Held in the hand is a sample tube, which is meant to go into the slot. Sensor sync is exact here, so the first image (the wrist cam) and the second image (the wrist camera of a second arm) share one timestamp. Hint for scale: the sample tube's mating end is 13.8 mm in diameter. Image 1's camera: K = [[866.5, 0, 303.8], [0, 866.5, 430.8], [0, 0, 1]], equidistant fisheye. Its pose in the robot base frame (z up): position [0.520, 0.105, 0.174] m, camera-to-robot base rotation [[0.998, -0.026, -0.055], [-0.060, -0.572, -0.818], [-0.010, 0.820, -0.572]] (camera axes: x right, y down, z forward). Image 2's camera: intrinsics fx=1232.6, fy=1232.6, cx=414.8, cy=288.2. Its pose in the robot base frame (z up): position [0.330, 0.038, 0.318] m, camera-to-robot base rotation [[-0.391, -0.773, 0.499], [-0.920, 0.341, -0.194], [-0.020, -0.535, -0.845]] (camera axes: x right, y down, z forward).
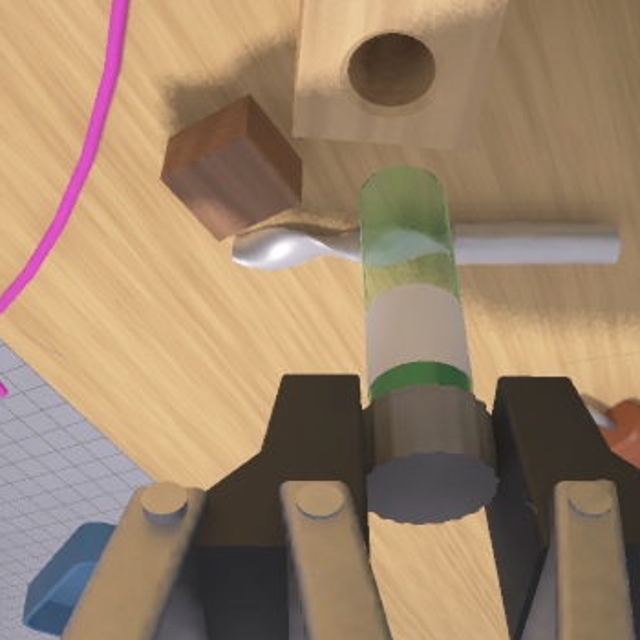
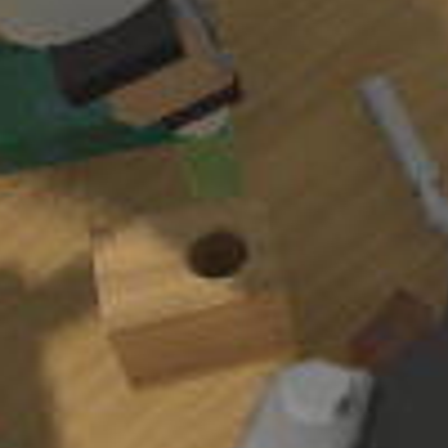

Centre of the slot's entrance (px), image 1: (392, 75)
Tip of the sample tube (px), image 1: (401, 195)
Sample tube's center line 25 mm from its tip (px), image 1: (412, 308)
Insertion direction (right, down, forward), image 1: [0.01, -0.82, 0.57]
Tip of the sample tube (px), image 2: (217, 183)
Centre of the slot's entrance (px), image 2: (216, 251)
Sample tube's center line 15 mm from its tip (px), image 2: (207, 146)
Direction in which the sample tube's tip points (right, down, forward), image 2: [0.02, 0.53, 0.84]
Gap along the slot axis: 29 mm
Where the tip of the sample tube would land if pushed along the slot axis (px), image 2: (233, 246)
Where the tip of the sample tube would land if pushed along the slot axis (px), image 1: (390, 97)
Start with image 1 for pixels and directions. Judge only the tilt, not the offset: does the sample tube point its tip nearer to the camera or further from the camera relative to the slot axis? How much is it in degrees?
0 degrees
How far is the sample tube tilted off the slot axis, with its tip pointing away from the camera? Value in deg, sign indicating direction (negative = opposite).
0
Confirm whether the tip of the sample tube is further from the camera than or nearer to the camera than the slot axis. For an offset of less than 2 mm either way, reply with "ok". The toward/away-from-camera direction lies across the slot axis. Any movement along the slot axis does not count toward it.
Further
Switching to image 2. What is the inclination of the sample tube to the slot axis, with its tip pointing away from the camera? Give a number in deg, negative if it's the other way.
0
